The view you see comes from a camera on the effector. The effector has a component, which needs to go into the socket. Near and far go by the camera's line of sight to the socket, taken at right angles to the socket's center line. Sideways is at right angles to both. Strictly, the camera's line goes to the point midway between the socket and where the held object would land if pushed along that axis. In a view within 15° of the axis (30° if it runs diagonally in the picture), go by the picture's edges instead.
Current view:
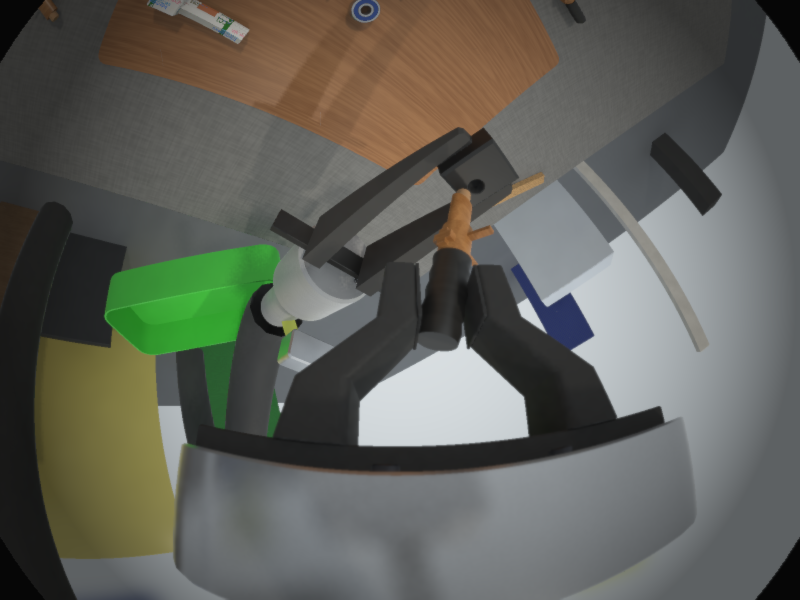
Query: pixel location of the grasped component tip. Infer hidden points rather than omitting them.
(463, 194)
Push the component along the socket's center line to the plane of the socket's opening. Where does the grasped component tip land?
(462, 193)
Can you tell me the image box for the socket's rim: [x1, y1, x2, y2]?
[468, 179, 484, 194]
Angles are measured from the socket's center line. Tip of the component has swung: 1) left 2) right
2
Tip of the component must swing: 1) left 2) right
1
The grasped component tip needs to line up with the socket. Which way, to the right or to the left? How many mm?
Right, 6.7 mm
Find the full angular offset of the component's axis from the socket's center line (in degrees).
16.9 deg
